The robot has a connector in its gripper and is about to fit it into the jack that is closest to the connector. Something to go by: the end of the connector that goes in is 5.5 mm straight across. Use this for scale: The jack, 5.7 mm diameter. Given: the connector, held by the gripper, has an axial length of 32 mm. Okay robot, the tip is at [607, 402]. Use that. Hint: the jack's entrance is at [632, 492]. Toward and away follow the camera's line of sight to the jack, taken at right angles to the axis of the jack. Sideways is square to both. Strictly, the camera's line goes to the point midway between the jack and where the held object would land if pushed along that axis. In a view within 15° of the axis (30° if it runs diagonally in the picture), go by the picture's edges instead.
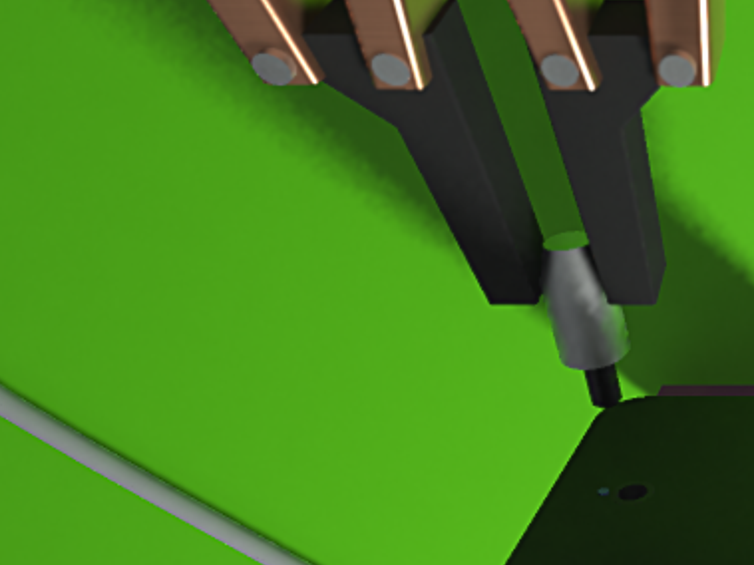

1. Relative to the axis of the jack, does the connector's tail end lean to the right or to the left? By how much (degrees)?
4° left

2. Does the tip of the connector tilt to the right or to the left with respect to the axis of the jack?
Right

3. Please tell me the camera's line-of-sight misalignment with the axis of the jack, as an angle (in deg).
58

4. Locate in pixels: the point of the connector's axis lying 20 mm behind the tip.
[584, 307]

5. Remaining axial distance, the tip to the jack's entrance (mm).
21.1 mm

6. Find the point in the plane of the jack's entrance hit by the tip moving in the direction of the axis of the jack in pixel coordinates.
[622, 499]

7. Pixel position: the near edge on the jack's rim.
[633, 500]

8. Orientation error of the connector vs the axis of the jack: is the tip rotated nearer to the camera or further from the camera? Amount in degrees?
6° further

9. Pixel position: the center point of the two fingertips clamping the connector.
[579, 283]

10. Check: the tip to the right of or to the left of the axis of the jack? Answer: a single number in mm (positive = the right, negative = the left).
-2.1
